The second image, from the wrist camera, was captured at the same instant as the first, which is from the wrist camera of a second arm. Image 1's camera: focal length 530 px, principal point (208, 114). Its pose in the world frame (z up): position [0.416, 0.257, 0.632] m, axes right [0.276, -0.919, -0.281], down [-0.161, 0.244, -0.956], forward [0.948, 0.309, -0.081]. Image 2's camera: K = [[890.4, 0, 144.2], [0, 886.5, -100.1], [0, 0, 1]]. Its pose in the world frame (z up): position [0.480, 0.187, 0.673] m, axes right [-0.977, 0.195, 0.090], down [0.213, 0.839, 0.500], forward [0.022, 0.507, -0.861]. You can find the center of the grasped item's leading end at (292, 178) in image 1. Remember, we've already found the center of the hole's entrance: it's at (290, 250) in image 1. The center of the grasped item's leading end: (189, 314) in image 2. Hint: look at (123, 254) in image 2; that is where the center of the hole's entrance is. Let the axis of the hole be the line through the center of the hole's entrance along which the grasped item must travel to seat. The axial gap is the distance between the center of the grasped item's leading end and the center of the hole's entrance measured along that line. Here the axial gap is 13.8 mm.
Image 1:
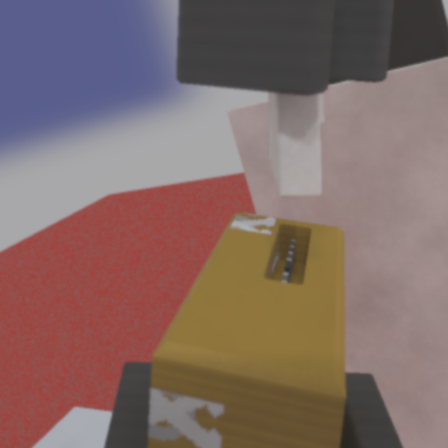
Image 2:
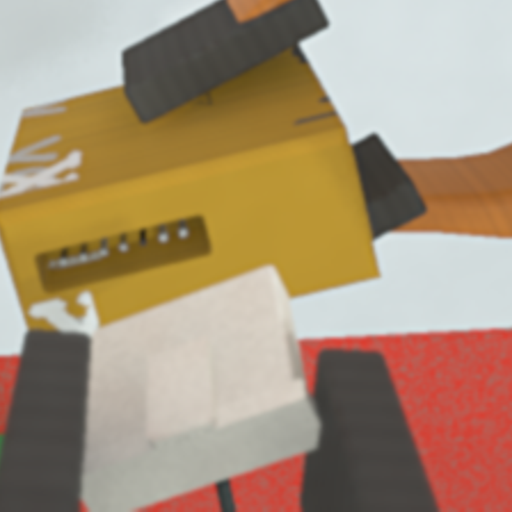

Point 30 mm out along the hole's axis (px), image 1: (308, 57)
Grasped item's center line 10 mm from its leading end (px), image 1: (290, 105)
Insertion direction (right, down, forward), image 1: [-0.06, 0.98, 0.18]
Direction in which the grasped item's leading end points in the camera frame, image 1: [0.05, 0.99, 0.11]
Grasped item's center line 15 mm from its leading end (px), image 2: (197, 440)
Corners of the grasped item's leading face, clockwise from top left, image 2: (90, 329), (271, 262), (290, 298), (111, 364)
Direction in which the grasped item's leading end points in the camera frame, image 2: [0.00, -0.30, 0.95]
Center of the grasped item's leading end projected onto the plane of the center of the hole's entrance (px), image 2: (182, 241)
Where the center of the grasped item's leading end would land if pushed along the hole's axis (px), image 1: (284, 271)
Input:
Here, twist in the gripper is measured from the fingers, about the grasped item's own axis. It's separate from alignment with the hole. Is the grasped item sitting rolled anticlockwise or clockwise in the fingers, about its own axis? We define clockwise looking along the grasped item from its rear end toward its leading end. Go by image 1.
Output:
Anticlockwise
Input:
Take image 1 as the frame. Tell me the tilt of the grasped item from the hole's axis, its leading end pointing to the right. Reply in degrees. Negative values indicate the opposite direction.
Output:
+6.9
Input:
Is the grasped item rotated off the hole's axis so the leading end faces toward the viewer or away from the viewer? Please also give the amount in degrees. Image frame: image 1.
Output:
Toward, 3.4 degrees
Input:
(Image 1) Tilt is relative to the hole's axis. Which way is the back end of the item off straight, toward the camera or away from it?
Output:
Away from the camera, by 3.4°.
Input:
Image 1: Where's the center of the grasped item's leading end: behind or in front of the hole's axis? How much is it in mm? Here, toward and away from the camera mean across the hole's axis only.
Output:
In front, 7 mm
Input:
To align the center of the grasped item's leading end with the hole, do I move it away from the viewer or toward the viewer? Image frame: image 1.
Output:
Away
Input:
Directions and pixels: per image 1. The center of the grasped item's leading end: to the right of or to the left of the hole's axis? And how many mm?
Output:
Left, 1 mm
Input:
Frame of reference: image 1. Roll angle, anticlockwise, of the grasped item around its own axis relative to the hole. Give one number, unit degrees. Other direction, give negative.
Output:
+10.4
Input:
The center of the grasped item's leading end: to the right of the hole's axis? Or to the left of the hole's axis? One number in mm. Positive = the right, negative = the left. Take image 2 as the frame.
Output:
+7
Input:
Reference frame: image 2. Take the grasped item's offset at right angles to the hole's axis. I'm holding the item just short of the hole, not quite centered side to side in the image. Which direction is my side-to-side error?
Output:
Rightward.
